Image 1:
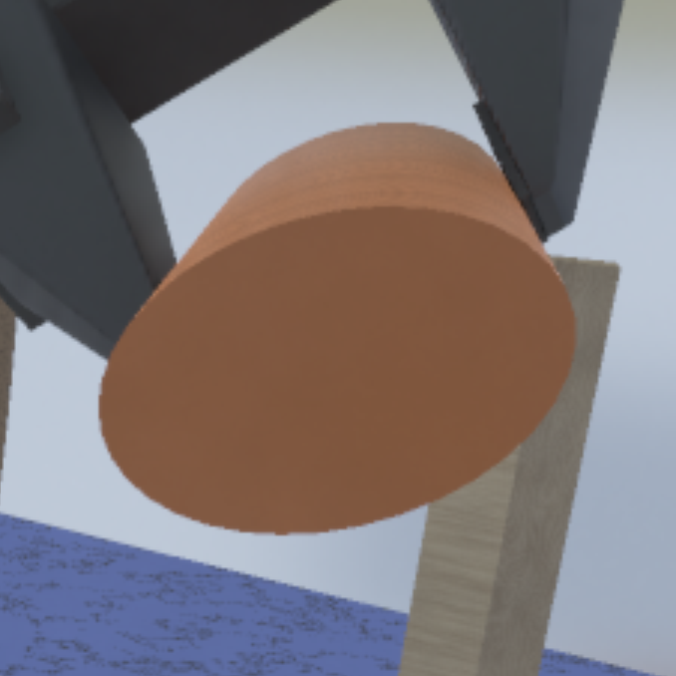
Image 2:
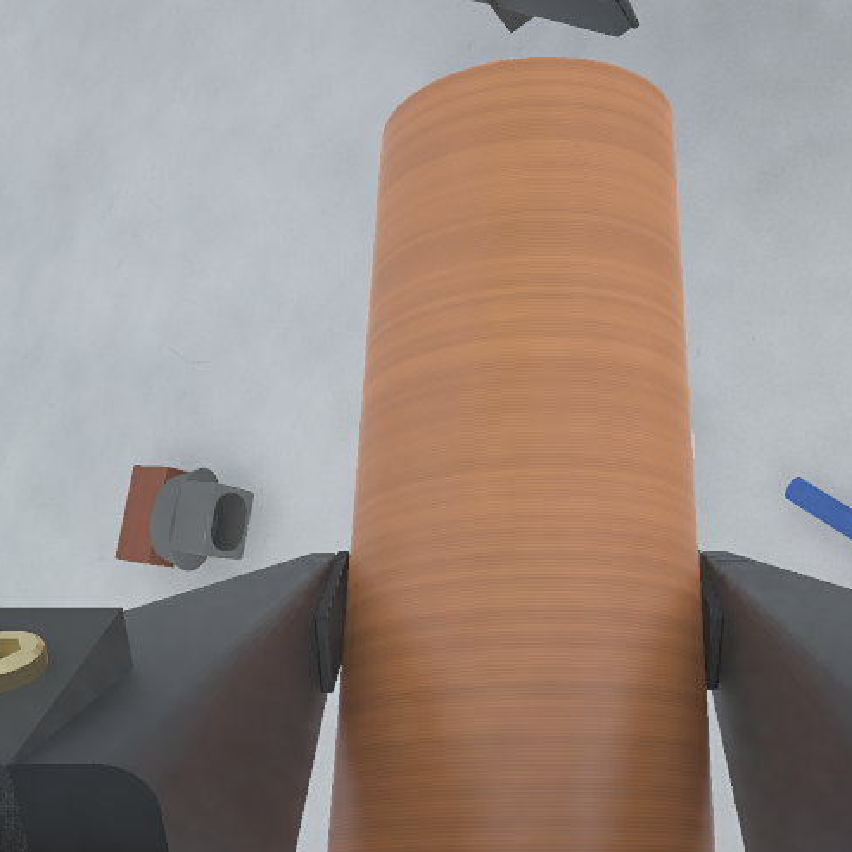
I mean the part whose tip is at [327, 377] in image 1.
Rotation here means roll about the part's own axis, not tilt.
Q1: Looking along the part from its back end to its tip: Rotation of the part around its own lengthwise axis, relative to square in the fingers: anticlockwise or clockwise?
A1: anticlockwise

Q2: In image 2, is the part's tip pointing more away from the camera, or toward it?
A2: away

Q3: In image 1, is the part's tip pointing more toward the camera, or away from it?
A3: toward

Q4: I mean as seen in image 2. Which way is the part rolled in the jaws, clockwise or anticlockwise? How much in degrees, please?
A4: anticlockwise, 14°

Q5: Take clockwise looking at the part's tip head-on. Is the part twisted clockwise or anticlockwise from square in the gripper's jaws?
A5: clockwise
